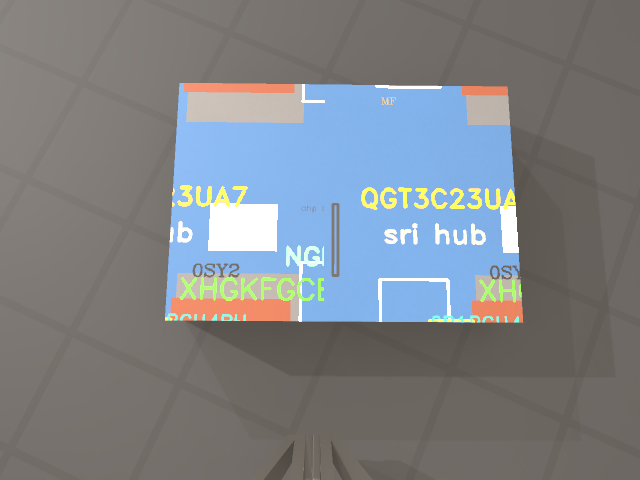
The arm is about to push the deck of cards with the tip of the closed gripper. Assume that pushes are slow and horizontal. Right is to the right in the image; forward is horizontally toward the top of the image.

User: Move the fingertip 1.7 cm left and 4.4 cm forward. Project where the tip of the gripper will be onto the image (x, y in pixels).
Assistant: [246, 260]

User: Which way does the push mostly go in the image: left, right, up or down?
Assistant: up

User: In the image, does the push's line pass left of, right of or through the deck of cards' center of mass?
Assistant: Left of it

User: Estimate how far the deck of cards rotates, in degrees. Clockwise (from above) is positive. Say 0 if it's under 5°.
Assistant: 17

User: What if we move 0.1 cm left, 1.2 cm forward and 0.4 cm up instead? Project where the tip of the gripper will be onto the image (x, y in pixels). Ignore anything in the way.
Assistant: [310, 392]
